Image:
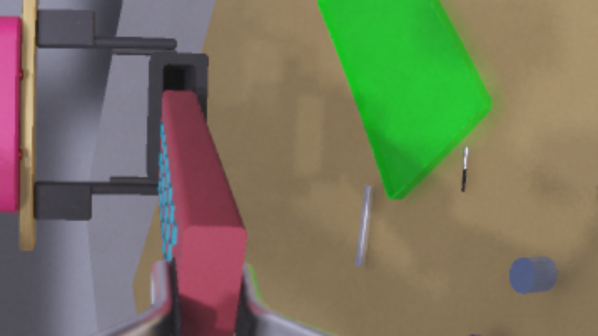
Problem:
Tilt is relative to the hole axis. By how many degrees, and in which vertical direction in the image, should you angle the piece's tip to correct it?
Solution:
16° down
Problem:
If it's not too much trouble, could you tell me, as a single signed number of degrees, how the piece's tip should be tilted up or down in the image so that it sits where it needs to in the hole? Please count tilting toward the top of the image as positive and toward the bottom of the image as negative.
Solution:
-16°
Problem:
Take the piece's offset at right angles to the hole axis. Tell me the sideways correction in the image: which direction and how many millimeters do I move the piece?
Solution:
Right, 1.9 mm
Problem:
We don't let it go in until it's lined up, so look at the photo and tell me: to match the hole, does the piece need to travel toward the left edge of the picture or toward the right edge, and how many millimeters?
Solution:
Toward the right edge, 1.9 mm
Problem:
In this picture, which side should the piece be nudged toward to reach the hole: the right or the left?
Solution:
It should be nudged toward the right.
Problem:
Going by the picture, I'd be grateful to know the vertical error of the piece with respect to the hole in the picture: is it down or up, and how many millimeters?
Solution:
Down, 11.0 mm
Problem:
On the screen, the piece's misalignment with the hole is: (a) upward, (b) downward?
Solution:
(b) downward
